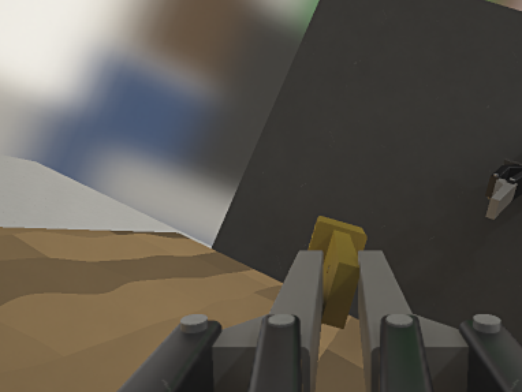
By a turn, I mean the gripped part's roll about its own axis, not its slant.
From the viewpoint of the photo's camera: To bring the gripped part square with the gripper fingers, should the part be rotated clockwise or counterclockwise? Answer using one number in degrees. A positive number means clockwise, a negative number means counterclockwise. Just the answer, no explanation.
-17
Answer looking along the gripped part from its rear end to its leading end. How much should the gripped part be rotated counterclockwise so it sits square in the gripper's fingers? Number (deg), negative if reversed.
17
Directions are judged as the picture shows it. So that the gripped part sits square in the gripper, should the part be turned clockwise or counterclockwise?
counterclockwise
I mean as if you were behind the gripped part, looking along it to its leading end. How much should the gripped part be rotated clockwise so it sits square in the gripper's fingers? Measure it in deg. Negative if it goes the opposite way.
-17
